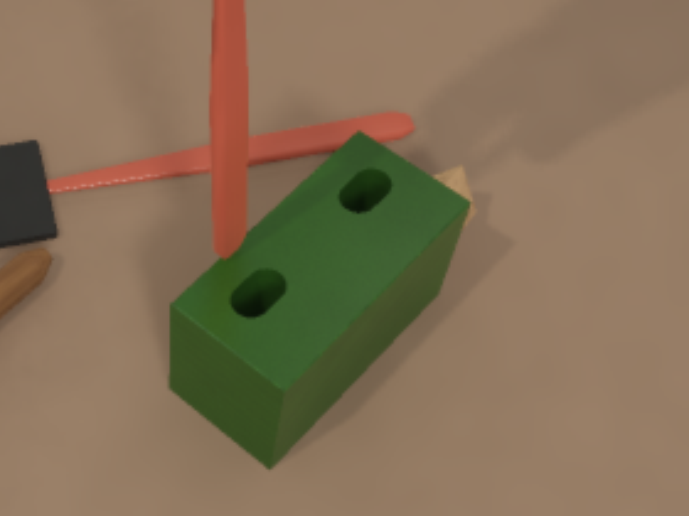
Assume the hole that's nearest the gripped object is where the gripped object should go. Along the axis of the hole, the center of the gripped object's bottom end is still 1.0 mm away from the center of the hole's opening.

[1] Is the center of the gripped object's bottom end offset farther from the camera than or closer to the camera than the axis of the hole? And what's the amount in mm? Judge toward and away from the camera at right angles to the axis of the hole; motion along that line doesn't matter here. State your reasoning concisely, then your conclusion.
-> Lower end at (229, 250), hole at (258, 292)
Gap along the axis ≈ 1.0 mm
Pushed straight in, it lands at (229, 252)
Its miss has a component of 36.9 px farther from the camera
Scale that way ≈ 4.09 px/mm
Offset = 36.9 / 4.09 = 9.0 mm
Answer: Farther, 9.0 mm
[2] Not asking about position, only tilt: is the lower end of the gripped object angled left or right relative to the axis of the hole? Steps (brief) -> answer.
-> Lower end at (229, 250)
50 mm back along its center line: (229, 87)
If it were straight, that would be at (244, 83)
The difference has a component of 14.7 px left
At about 5.89 px/mm, that's 14.7 / 5.89 = 2.5 mm
Its tail end leans asin(2.5 / 50) = 3° that way, so its lower end points right
Answer: Right
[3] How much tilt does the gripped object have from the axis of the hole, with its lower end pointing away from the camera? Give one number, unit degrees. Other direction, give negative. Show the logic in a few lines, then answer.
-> Lower end at (229, 250)
50 mm back along its center line: (229, 87)
If it were straight, that would be at (244, 83)
The difference has a component of 4.5 px closer to the camera
At about 4.4 px/mm, that's 4.5 / 4.4 = 1.0 mm
Its tail end leans asin(1.0 / 50) = 1° that way, so its lower end points farther from the camera
Answer: 1
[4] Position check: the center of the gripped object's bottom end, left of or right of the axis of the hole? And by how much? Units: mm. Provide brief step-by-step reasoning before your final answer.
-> Lower end at (229, 250), hole at (258, 292)
Gap along the axis ≈ 1.0 mm
Pushed straight in, it lands at (229, 252)
Its miss has a component of 32.9 px left
Scale that way ≈ 4.96 px/mm
Offset = 32.9 / 4.96 = 6.6 mm
Answer: Left, 6.6 mm
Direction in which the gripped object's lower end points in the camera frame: [0.09, 0.53, 0.84]
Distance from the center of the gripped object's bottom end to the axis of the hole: 11.2 mm
